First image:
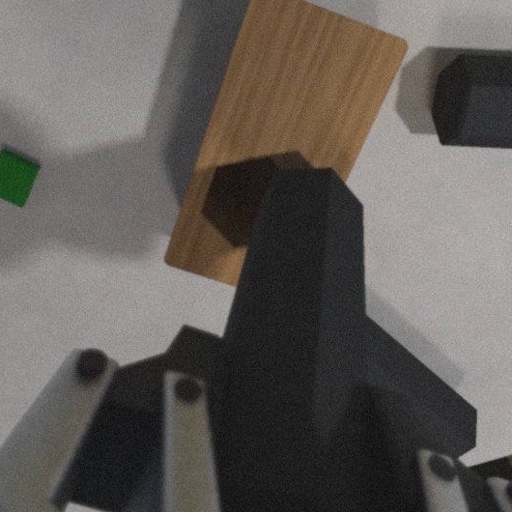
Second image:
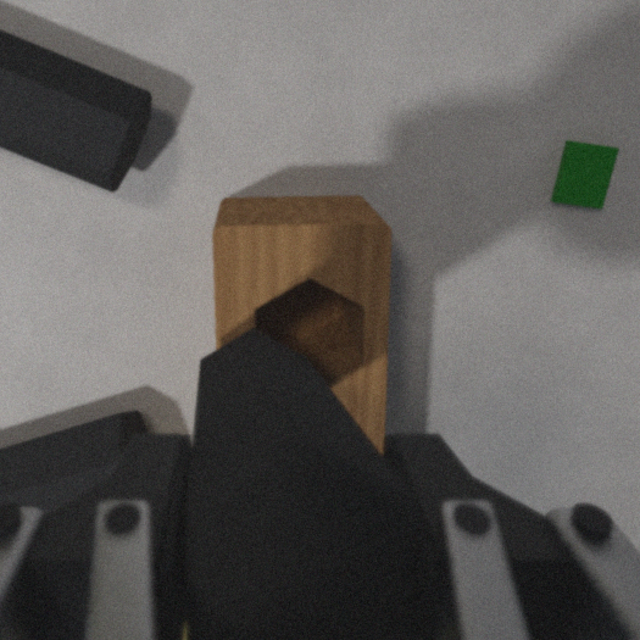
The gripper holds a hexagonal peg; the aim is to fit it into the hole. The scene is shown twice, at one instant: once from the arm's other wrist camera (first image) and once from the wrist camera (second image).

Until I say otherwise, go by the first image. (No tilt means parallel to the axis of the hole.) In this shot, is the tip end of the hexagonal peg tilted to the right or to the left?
It's tilted to the right.

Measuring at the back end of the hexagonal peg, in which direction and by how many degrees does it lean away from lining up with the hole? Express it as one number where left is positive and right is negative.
+10.2°

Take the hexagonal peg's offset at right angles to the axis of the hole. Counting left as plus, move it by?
19.4 mm

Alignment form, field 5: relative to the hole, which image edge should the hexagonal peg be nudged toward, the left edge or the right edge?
Left edge

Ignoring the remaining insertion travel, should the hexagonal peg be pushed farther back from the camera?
Yes.

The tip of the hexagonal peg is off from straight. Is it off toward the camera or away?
toward
